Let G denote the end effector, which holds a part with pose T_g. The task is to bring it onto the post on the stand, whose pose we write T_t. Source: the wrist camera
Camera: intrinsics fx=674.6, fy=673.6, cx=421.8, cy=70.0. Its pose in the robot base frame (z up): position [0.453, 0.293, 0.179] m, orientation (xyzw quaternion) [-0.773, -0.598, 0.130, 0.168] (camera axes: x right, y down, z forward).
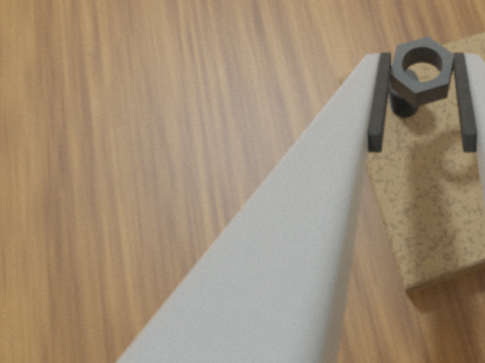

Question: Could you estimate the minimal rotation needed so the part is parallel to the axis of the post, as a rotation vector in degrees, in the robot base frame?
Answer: [2, 6, 0]
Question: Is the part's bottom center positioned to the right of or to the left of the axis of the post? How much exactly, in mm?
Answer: Right, 4.4 mm
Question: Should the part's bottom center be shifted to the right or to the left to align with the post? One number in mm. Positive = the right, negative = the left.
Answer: -4.4
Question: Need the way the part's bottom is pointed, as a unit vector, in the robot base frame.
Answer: [0.11, -0.03, -0.99]
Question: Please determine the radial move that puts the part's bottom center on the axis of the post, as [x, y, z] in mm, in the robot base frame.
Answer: [-5.5, -3.3, 0.0]
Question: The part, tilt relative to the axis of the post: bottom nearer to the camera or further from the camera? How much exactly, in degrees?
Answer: Nearer, 6.6°
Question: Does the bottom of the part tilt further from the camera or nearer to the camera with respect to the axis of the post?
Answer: Nearer
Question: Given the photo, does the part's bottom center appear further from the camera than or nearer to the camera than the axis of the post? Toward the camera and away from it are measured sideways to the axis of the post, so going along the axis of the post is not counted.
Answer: Nearer
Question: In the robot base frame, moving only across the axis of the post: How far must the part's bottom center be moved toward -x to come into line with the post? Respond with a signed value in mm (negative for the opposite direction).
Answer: +5.5
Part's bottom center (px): (422,79)
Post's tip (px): (403,81)
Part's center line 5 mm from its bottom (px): (422,68)
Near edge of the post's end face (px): (403,96)
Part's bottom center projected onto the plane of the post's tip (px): (422,99)
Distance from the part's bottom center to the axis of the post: 6.5 mm
